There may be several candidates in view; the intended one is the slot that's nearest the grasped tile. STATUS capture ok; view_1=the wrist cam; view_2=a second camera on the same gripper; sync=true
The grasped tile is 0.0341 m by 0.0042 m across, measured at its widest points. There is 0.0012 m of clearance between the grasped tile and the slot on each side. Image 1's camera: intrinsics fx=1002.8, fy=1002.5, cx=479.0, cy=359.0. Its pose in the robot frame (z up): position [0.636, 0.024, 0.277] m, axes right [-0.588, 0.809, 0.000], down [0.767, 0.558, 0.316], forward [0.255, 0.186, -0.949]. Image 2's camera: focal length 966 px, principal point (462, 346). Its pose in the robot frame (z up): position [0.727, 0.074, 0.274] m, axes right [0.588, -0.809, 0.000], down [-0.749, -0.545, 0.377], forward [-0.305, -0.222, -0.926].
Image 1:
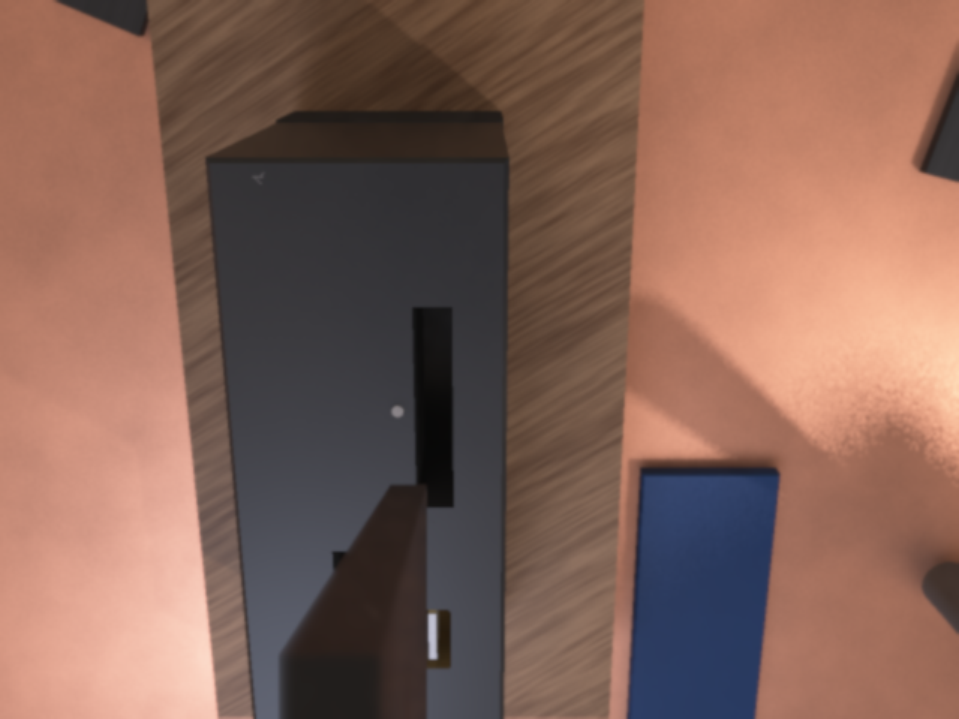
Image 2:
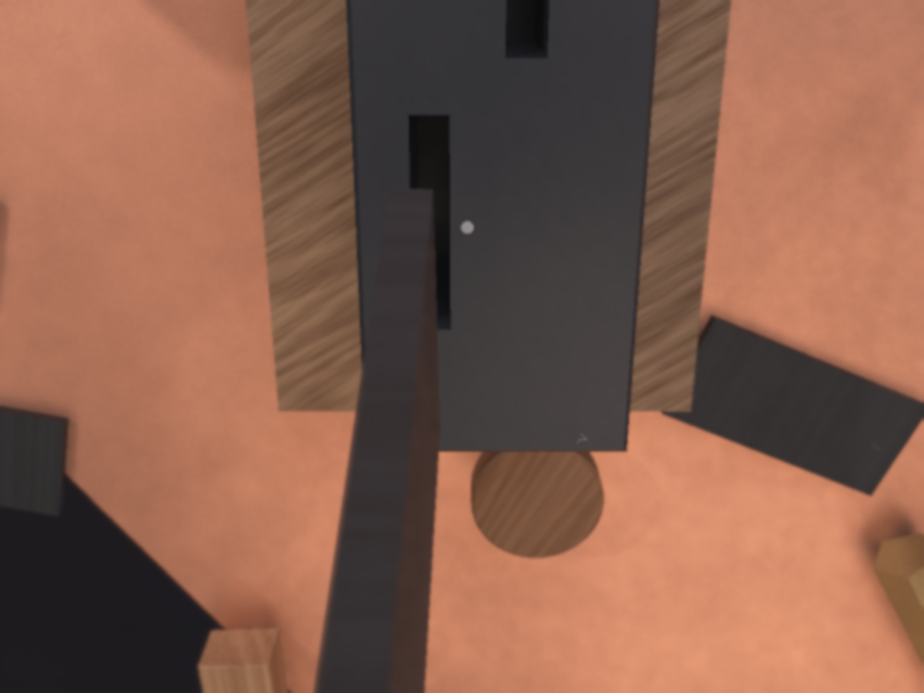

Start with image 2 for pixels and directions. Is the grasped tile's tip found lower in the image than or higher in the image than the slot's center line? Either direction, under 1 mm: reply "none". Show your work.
Tip at (417, 322), slot at (430, 227)
Gap along the axis ≈ 57.7 mm
Pushed straight in, it lands at (432, 197)
Its miss has a component of 29.7 px toward the top of the picture
Scale that way ≈ 5.97 px/mm
Offset = 29.7 / 5.97 = 5.0 mm
Final answer: Higher
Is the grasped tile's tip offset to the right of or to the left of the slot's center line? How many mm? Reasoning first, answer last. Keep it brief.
Tip at (417, 322), slot at (430, 227)
Gap along the axis ≈ 57.7 mm
Pushed straight in, it lands at (432, 197)
Its miss has a component of 2.6 px to the right
Scale that way ≈ 6.1 px/mm
Offset = 2.6 / 6.1 = 0.4 mm
Final answer: Right, 0.4 mm
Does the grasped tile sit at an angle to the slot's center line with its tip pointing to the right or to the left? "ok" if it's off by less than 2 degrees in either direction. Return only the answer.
ok
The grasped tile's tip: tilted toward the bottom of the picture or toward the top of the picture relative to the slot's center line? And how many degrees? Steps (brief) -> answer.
Tip at (417, 322)
30 mm back along its center line: (395, 554)
If it were straight, that would be at (401, 457)
The difference has a component of 109.2 px toward the bottom of the picture
At about 10.56 px/mm, that's 109.2 / 10.56 = 10.3 mm
Its tail end leans asin(10.3 / 30) = 20° that way, so its tip points toward the top of the picture
Final answer: Up, 20 degrees
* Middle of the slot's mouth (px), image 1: (433, 410)
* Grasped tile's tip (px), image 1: (409, 631)
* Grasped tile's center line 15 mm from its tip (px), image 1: (402, 667)
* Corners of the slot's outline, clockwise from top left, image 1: (411, 306), (452, 306), (453, 507), (416, 507)
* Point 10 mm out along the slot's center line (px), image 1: (430, 433)
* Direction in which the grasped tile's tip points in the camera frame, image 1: [-0.03, 0.03, 1.00]
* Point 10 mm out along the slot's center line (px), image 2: (428, 243)
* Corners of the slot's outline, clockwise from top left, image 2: (408, 114), (449, 114), (450, 330), (412, 330)
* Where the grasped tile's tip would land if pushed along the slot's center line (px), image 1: (431, 437)
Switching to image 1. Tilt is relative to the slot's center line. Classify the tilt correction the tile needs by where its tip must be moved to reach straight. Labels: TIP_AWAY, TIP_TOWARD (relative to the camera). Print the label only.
TIP_TOWARD
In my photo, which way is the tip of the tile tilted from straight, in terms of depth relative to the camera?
Away from the camera
